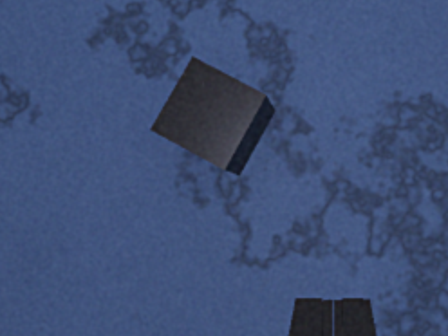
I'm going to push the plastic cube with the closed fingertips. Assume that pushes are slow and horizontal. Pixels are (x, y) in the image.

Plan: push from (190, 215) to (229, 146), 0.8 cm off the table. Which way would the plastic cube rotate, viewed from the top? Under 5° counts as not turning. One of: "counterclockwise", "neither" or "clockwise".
counterclockwise

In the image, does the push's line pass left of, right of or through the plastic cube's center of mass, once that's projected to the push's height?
Right of it

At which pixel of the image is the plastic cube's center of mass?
(217, 119)

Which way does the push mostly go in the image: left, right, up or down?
up
